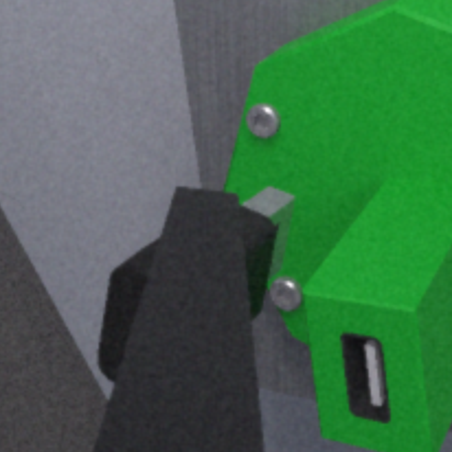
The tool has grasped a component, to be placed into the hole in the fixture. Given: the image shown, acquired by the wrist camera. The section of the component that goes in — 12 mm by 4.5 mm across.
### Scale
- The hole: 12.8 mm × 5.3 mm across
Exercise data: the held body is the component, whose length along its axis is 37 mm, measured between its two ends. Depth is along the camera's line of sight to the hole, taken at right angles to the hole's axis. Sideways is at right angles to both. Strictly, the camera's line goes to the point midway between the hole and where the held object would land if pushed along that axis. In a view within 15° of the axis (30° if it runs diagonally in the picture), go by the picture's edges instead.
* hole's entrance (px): [365, 377]
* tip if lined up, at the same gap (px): [363, 381]
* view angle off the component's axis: 32°
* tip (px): [275, 227]
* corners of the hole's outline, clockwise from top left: [343, 334], [378, 341], [387, 420], [353, 412]
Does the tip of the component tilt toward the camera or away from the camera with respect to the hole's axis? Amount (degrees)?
6° away
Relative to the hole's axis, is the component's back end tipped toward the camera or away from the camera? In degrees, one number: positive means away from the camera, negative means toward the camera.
-6
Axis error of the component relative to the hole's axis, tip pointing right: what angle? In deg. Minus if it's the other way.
4
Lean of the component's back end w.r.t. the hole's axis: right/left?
left
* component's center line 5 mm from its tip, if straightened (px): [261, 243]
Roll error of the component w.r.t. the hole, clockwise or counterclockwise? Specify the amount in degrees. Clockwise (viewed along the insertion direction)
16° clockwise
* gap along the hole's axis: 0.9 mm
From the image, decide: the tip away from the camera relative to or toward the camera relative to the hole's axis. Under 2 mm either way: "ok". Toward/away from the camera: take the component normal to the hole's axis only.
toward
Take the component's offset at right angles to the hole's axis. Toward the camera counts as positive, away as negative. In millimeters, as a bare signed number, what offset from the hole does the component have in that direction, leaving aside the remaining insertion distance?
11.7
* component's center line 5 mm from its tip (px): [260, 239]
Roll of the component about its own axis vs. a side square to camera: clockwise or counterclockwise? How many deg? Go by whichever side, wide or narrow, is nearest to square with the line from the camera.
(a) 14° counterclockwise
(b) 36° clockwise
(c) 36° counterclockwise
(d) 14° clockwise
c
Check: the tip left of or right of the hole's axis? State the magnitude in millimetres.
22.4 mm left
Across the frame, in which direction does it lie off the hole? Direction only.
left
